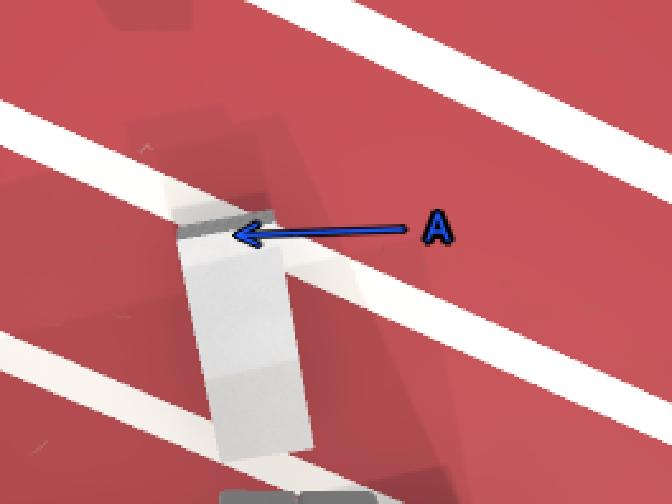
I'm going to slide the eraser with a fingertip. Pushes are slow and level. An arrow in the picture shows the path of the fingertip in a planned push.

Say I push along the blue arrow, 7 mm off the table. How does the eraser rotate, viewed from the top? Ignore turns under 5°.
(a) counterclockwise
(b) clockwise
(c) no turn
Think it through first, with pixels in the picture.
The push goes from (403, 229) to (237, 235).
In the picture, it goes mostly left.
The center of mass is at (246, 338).
The push's line passes above the center of mass.
Pushing left, above the center of mass, turns it counterclockwise.
Answer: a
